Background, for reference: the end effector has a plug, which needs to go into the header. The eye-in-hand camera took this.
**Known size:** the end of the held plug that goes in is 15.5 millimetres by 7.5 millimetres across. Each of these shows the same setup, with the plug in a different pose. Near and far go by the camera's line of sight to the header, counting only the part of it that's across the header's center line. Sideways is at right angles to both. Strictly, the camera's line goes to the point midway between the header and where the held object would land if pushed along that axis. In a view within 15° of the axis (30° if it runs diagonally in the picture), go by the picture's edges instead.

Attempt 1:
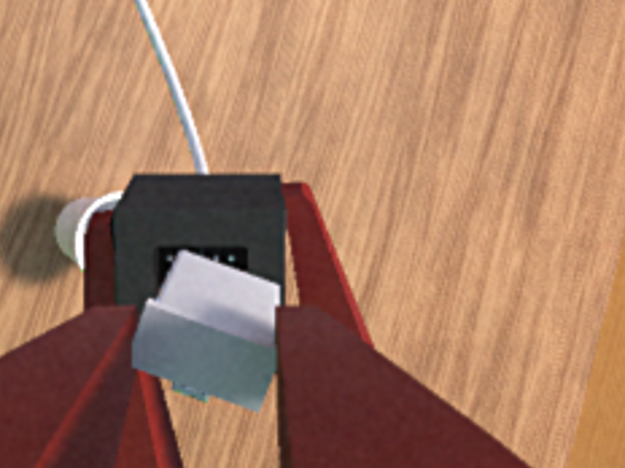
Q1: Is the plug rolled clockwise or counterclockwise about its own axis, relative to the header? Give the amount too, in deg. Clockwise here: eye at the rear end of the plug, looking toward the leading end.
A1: clockwise, 20°

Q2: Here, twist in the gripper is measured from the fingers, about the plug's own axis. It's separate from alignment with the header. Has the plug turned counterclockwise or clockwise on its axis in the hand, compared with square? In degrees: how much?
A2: clockwise, 20°
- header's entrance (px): (200, 269)
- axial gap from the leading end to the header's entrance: 20 mm

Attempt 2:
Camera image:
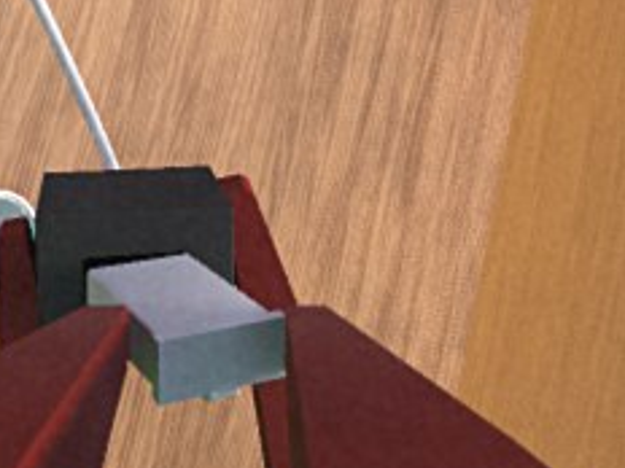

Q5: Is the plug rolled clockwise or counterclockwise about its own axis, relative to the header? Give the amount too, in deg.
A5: clockwise, 1°

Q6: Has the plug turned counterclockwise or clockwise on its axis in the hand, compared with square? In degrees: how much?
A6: clockwise, 1°
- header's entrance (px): (137, 280)
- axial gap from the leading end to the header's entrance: 3 mm

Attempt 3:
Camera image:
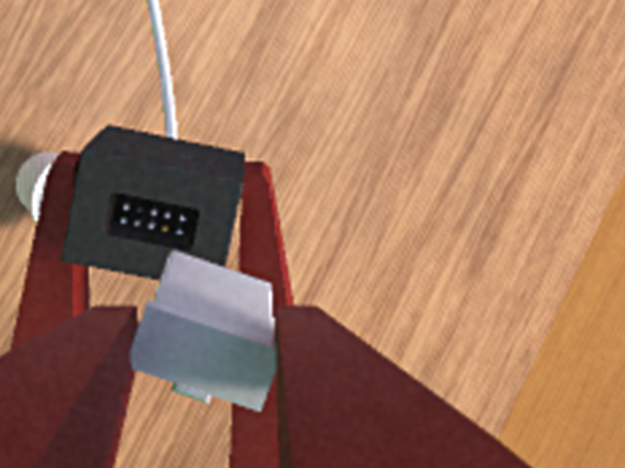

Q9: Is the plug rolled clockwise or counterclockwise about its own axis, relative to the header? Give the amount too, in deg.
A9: clockwise, 8°

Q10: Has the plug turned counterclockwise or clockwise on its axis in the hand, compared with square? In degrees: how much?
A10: clockwise, 20°
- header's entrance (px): (151, 222)

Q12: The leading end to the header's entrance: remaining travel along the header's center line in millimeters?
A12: Can't tell exactly when looking along the axis: roughly 17 to 36 mm. A look from the side would settle it.

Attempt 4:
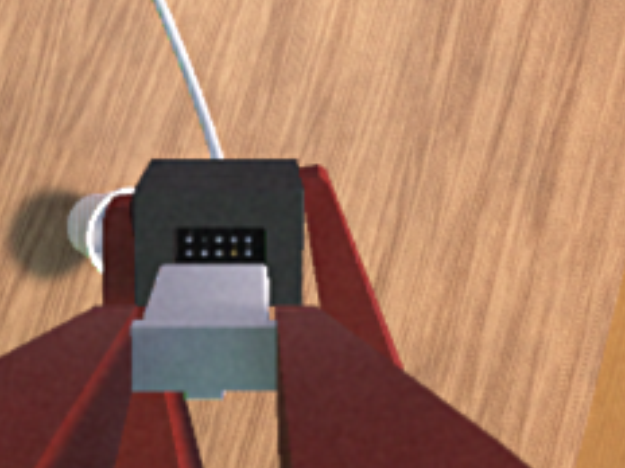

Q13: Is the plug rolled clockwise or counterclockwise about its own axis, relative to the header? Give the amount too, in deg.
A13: 0°

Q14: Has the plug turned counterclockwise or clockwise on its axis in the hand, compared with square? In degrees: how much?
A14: 0°
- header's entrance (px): (219, 249)
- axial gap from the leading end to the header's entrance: 22 mm

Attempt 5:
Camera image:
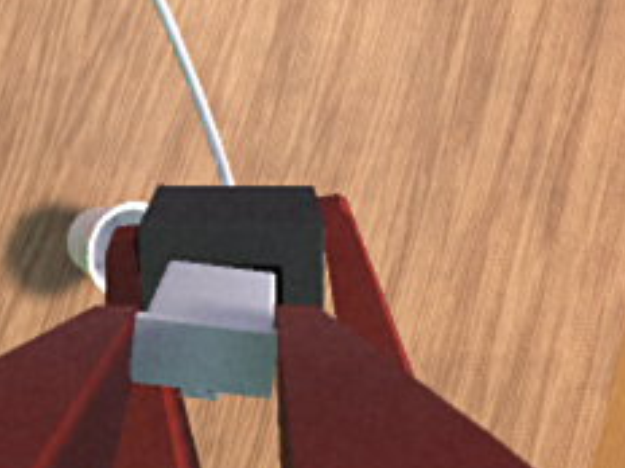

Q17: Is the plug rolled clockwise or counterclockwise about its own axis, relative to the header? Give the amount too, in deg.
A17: clockwise, 7°

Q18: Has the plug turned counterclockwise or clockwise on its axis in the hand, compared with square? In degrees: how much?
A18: clockwise, 7°
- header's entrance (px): (232, 289)
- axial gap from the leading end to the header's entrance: 8 mm

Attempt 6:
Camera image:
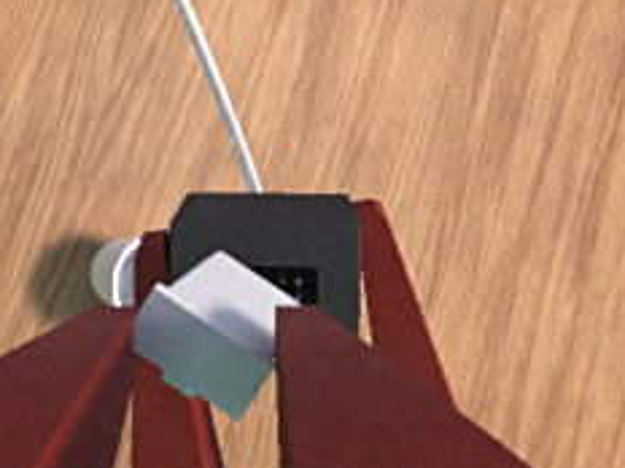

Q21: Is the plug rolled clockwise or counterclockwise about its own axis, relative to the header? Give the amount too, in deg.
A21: clockwise, 31°

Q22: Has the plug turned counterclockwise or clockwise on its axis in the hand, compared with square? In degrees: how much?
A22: clockwise, 31°
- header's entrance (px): (265, 292)

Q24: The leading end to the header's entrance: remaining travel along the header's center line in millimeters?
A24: Can't tell exactly when looking along the axis: roughly 0 to 10 mm. A look from the side would settle it.

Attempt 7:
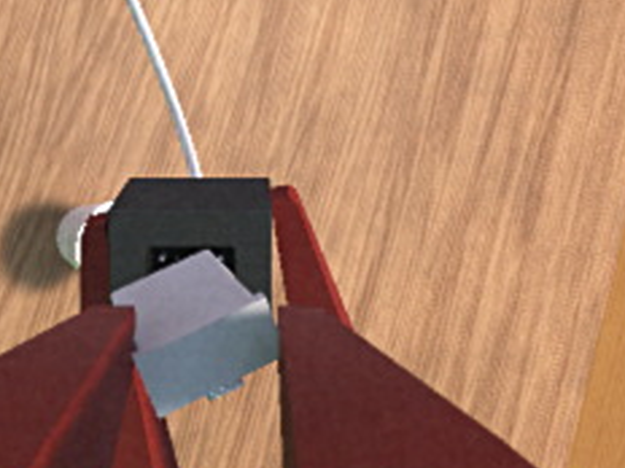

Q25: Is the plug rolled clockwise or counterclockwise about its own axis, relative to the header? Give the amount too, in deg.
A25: counterclockwise, 21°

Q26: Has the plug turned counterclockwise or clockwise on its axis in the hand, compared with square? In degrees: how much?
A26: counterclockwise, 21°
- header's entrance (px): (190, 267)
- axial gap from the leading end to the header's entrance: 29 mm

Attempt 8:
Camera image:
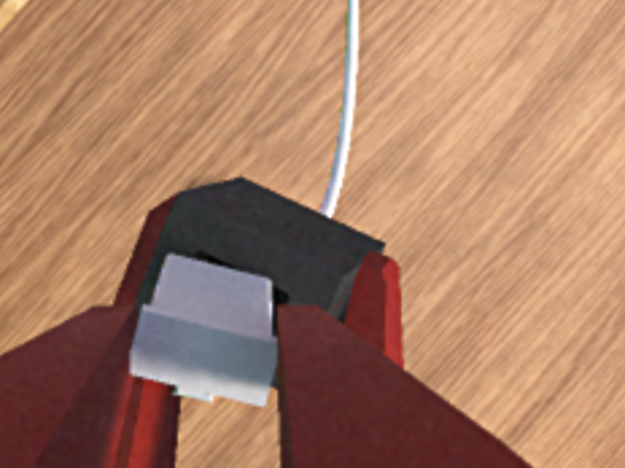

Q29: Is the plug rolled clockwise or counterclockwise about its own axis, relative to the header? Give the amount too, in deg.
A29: counterclockwise, 7°

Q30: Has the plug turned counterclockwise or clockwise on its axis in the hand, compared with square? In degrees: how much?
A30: clockwise, 15°
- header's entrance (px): (234, 294)
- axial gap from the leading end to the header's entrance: 3 mm
